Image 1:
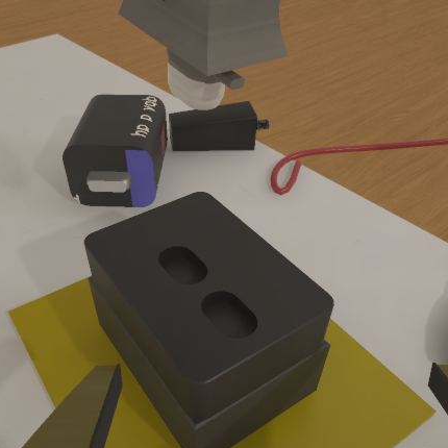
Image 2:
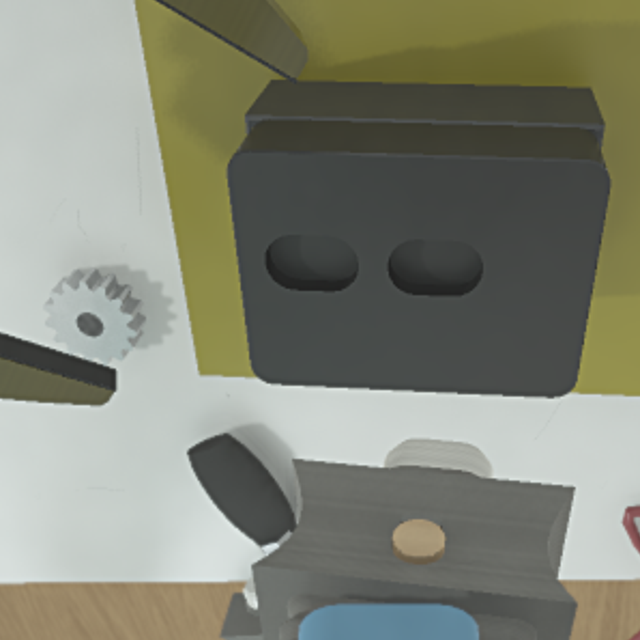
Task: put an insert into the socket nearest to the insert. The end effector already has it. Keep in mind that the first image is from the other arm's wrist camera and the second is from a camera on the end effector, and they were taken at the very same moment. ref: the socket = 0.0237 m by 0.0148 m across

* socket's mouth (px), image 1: (182, 264)
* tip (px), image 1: (194, 96)
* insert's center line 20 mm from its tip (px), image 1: (198, 27)
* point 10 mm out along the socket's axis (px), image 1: (181, 245)
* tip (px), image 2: (439, 461)
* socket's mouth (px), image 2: (435, 268)
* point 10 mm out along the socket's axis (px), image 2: (433, 287)
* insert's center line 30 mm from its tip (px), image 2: (420, 576)
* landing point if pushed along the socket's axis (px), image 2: (449, 304)
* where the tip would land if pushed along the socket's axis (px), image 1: (197, 249)
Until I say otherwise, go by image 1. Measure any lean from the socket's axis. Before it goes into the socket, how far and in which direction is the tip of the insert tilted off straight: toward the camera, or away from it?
2.5° away from the camera
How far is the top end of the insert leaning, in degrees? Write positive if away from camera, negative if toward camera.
-2.5°
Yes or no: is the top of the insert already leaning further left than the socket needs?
no
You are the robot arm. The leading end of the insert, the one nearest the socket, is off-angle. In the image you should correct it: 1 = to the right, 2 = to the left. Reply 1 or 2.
1
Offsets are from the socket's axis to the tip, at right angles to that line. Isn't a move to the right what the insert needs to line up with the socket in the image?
No
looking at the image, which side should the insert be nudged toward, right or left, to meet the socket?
left
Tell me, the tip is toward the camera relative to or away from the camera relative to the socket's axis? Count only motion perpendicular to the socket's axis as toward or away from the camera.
away
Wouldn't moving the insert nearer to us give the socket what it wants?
Yes
